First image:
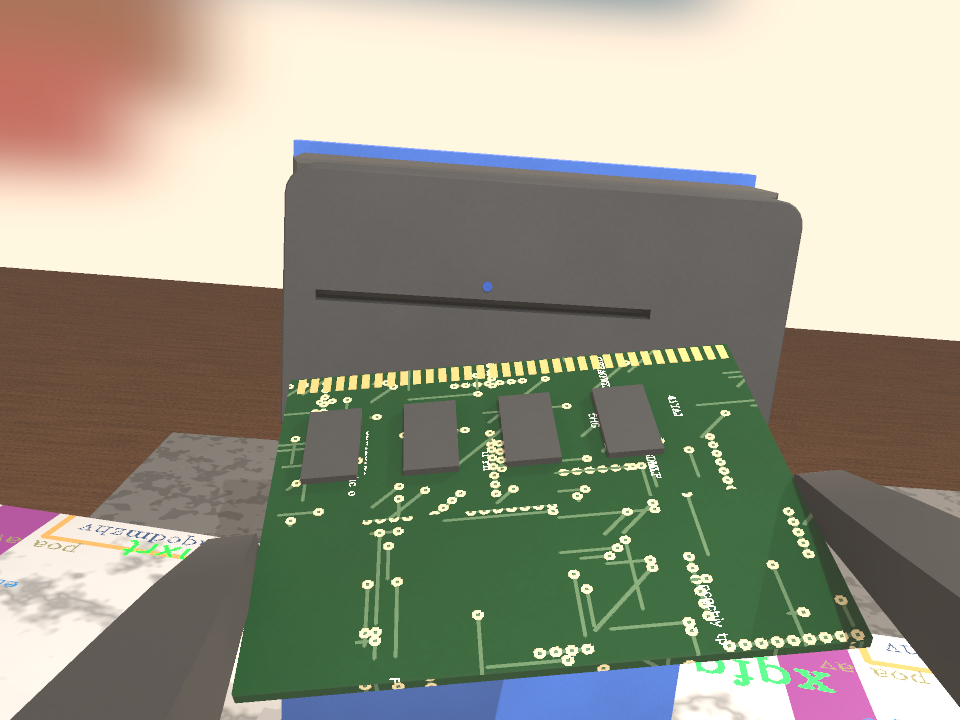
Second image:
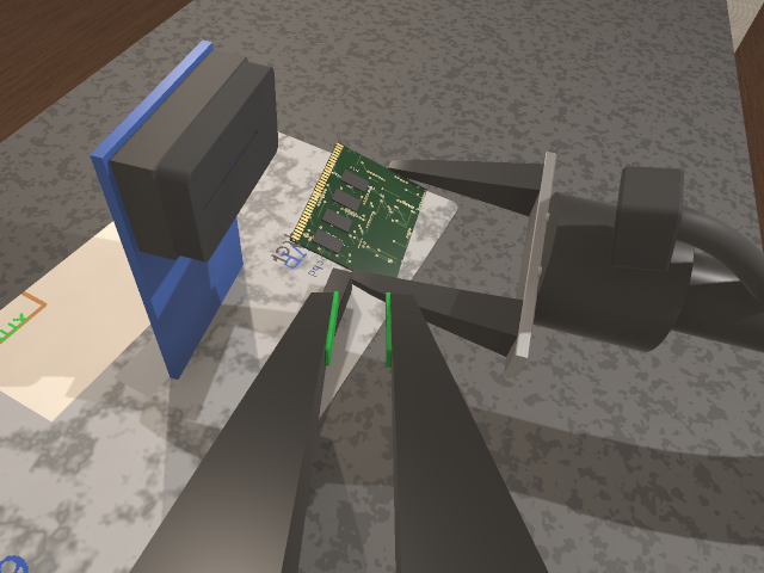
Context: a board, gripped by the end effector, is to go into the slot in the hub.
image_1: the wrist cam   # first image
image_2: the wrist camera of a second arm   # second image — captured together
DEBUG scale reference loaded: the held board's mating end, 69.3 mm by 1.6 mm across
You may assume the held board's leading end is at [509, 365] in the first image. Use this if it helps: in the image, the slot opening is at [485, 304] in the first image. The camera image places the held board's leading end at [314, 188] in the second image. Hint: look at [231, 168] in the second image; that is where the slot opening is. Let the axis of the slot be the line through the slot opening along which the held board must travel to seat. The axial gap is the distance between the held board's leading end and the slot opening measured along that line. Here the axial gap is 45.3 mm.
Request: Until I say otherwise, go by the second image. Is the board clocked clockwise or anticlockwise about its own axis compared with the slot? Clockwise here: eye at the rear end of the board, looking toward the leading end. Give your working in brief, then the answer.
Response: Across its leading end, its midline runs from [290, 237] to [336, 144]
Matched to the slot, that would run from [293, 231] to [332, 150]
So it's rolled about 9° anticlockwise
Answer: Anticlockwise
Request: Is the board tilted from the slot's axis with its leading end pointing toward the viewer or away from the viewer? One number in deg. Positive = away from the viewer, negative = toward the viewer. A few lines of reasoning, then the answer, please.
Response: If it were straight, the board would be seen about 76° from end-on
It's seen about 90° from end-on
Its rear end leans 90 - 76 = 14° away from the viewer, so its leading end points toward the viewer
Answer: -14
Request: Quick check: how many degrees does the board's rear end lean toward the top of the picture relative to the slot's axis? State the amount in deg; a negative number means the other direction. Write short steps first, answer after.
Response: Leading end at [314, 188]
50 mm back along its center line: [399, 231]
If it were straight, that would be at [408, 210]
The difference has a component of 23.6 px toward the bottom of the picture
At about 1.94 px/mm, that's 23.6 / 1.94 = 12.2 mm
Its rear end leans asin(12.2 / 50) = 14° that way, so its leading end points toward the top of the picture
Answer: -14
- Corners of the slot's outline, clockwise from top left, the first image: [319, 289], [647, 309], [645, 319], [319, 300]
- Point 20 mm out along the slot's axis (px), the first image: [494, 327]
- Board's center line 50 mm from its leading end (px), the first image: [547, 623]
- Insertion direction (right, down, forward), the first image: [-0.07, -0.27, 0.96]
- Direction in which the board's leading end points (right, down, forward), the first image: [-0.06, -0.58, 0.81]
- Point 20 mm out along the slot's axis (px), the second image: [267, 177]
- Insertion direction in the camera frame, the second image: [-0.97, -0.24, 0.09]
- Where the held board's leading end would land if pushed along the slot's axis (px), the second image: [231, 168]
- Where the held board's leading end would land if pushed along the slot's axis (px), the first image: [486, 304]
